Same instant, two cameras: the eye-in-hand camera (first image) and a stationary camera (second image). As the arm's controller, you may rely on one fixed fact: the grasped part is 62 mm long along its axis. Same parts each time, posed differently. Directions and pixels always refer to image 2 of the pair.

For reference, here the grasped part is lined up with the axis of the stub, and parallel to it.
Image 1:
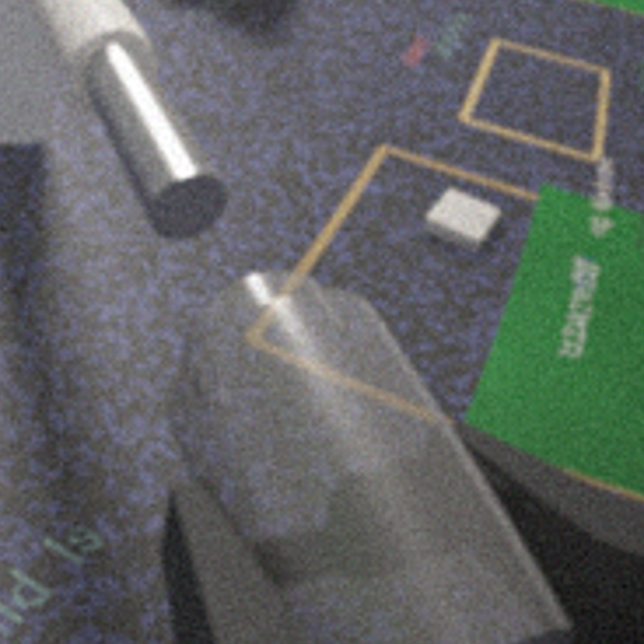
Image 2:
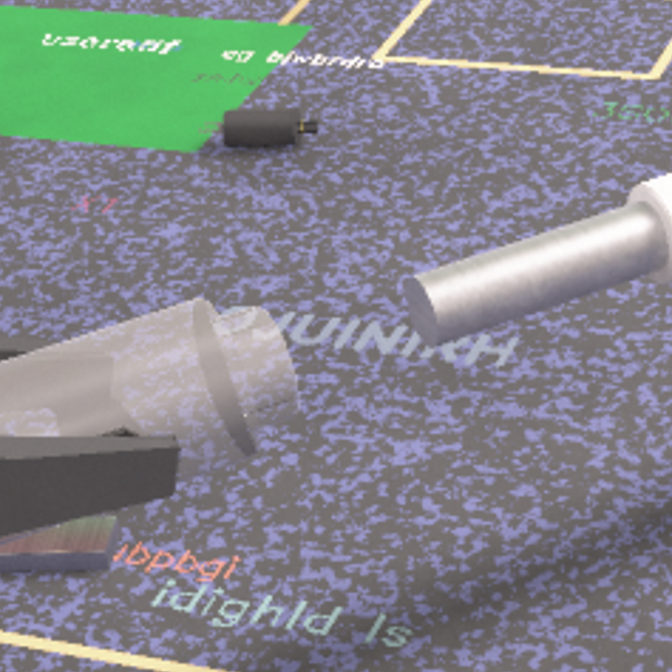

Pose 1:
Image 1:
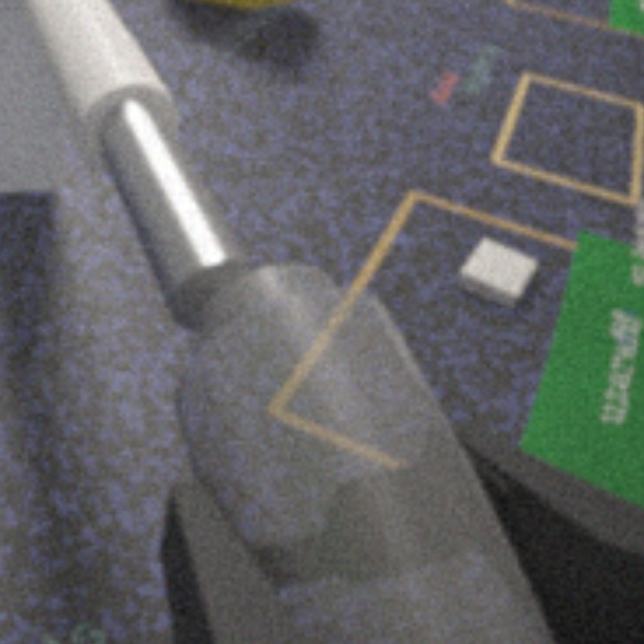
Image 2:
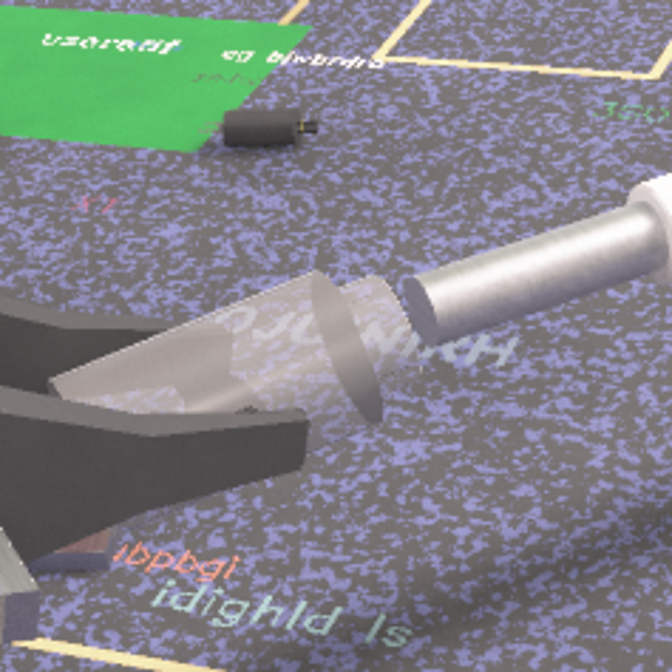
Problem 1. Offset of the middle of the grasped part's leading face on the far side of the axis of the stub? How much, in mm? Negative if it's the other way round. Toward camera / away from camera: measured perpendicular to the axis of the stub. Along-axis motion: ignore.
-4.4

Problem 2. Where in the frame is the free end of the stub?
(421, 312)

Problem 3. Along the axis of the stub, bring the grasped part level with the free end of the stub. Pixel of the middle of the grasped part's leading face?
(431, 316)

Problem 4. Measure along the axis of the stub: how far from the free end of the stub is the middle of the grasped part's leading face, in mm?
7.5 mm

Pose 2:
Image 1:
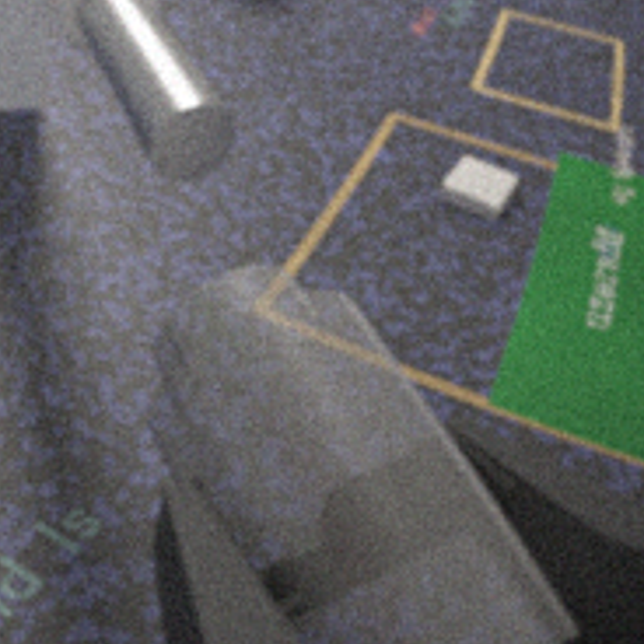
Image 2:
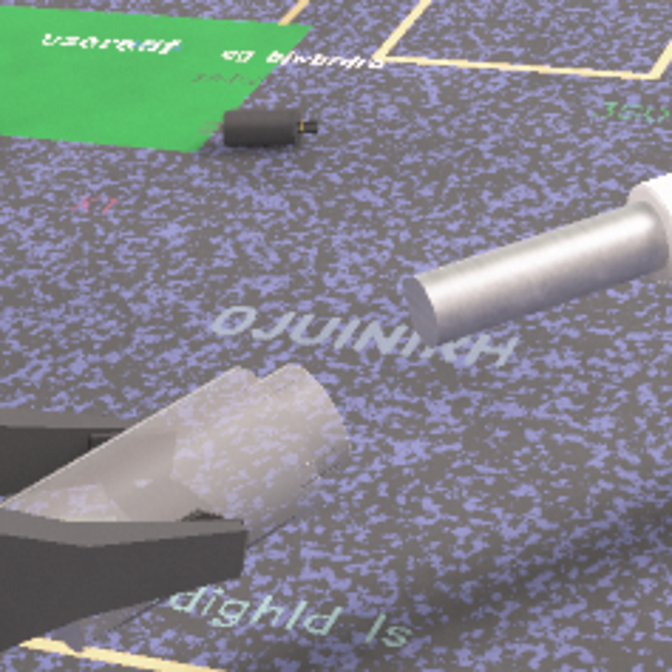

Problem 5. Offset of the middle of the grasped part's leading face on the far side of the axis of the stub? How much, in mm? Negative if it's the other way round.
8.1

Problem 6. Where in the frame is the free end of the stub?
(421, 312)

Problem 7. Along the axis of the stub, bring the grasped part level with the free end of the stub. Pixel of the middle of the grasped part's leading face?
(426, 375)

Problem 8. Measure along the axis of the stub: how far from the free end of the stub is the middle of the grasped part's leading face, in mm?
22.8 mm
